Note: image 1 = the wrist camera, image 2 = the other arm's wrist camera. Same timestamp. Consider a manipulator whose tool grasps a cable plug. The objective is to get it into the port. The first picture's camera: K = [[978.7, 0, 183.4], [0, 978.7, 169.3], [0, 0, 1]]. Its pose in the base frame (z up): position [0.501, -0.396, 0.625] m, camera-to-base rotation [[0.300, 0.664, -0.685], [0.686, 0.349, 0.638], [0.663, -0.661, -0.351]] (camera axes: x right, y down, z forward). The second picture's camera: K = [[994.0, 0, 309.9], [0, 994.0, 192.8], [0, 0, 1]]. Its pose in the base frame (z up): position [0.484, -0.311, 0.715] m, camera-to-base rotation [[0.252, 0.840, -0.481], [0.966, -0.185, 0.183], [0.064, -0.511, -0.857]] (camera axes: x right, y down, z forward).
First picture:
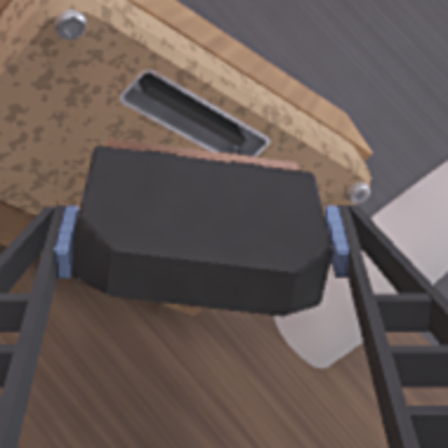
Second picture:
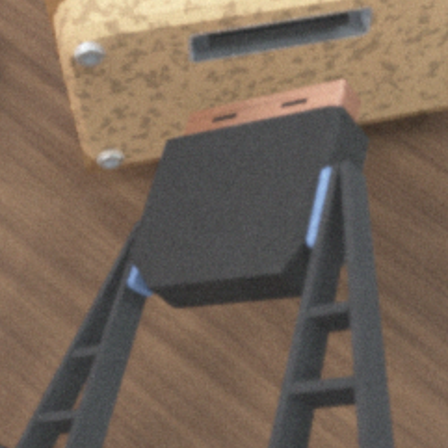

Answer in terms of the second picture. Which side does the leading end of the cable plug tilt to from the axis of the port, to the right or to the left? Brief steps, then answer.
Leading end at [272, 107]
30 mm back along its center line: [236, 246]
If it were straight, that would be at [314, 247]
The difference has a component of 73.8 px to the left
At about 5.91 px/mm, that's 73.8 / 5.91 = 12.5 mm
Its rear end leans asin(12.5 / 30) = 25° that way, so its leading end points to the right
=> right
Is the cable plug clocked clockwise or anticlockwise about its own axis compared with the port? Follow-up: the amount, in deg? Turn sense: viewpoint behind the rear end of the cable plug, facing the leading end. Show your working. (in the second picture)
Across its leading end, its midline runs from [198, 122] to [354, 89]
Matched to the port, that would run from [181, 89] to [364, 124]
So it's rolled about 34° anticlockwise
=> 34 degrees anticlockwise
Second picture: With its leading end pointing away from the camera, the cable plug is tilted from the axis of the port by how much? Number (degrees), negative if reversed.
7
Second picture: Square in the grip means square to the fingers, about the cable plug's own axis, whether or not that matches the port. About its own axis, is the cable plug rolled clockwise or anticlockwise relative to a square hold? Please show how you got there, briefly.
Across its leading end, its midline runs from [198, 122] to [354, 89]
Square in the fingers, that would run from [206, 130] to [347, 81]
So it's rolled about 8° clockwise
=> clockwise
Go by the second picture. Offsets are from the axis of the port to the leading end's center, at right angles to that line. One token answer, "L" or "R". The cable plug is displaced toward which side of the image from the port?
L
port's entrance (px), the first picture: [198, 121]
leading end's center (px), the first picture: [201, 167]
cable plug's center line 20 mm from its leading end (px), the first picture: [201, 221]
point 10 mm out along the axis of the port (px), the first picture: [215, 154]
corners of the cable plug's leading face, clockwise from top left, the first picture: [107, 138], [299, 162], [292, 196], [104, 172]
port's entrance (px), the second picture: [281, 35]
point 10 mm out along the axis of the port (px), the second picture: [294, 75]
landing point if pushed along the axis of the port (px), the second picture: [253, 42]
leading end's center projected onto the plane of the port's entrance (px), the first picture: [175, 113]
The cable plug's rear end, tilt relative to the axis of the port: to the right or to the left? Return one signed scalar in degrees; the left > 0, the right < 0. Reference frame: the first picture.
10
